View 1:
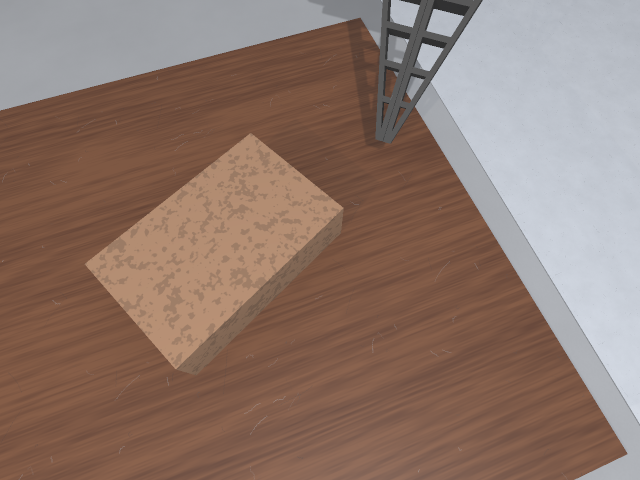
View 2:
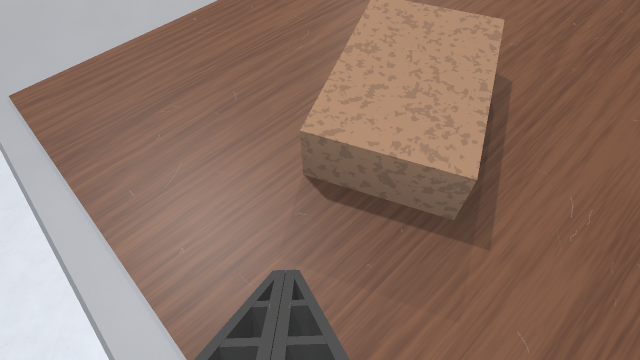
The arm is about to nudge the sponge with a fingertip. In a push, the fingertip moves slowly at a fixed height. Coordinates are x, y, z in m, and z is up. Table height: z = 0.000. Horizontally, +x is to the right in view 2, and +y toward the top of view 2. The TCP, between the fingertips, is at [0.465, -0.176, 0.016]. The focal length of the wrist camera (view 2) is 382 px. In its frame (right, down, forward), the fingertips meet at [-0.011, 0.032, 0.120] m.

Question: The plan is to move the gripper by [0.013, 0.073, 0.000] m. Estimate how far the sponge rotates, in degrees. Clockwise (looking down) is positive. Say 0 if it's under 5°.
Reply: 14

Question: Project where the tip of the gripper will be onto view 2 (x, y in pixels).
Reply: [325, 114]

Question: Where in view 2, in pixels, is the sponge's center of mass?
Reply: [408, 93]

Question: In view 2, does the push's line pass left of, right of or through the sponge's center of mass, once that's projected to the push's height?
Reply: Left of it
